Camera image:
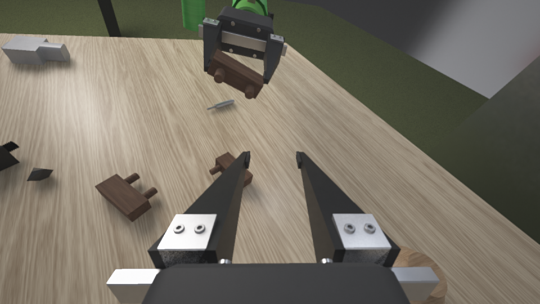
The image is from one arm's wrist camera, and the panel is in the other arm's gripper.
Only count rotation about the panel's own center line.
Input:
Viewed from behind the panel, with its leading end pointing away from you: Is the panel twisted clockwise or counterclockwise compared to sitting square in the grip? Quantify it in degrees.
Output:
counterclockwise, 20°
